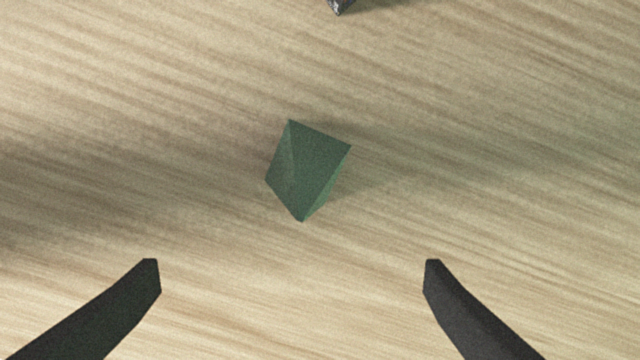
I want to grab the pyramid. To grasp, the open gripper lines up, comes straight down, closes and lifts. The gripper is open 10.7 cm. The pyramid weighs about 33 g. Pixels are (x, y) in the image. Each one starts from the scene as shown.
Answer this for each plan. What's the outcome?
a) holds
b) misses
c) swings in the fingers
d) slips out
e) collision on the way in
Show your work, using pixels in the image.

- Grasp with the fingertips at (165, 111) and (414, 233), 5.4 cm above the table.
Way in: clear.
The fingers overlap it by 2.3 cm from their tips.
Width at the pads: 1.3 cm
Once gripped, the pads press on it about 15° from head-on.
Weight: about 33 g
Center of mass: (306, 172), 0.2 cm horizontally from the middle of where it's gripped
The pads can hold that.
Answer: a

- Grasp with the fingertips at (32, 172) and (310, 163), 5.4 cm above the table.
Way in: a finger hits the pyramid at (313, 185).
Answer: e

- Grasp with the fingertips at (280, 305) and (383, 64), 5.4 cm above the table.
Way in: clear.
The fingers overlap it by 2.3 cm from their tips.
Width at the pads: 1.2 cm
Once gripped, the pads press on it about 15° from head-on.
Weight: about 33 g
Center of mass: (306, 172), 0.3 cm horizontally from the middle of where it's gripped
The pads can hold that.
Answer: a

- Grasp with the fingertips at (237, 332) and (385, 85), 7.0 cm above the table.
Way in: clear.
The fingers overlap it by 0.7 cm from their tips.
Width at the pads: 0.5 cm
Once gripped, the pads press on it about 15° from head-on.
Weight: about 33 g
Center of mass: (306, 172), 0.0 cm horizontally from the middle of where it's gripped
The pads can hold that.
Answer: a

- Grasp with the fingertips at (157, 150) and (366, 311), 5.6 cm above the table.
Way in: clear.
Between the pads: nothing. They close 0.6 cm to the side of it.
Answer: b
